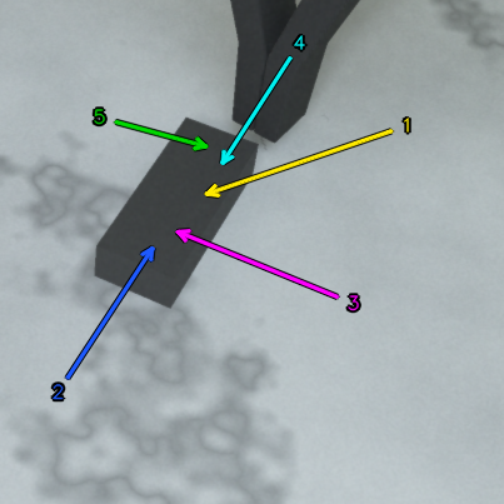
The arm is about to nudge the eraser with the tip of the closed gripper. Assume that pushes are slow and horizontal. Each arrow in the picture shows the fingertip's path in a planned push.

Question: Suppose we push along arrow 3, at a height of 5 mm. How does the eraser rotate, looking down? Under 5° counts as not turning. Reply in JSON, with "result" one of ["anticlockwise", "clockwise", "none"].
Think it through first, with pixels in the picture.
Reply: The push goes from [336, 296] to [178, 231].
In the picture, it goes mostly left.
The center of mass is at [178, 208].
The push's line passes below the center of mass.
Pushing left, below the center of mass, turns it clockwise.
Answer: {"result": "clockwise"}
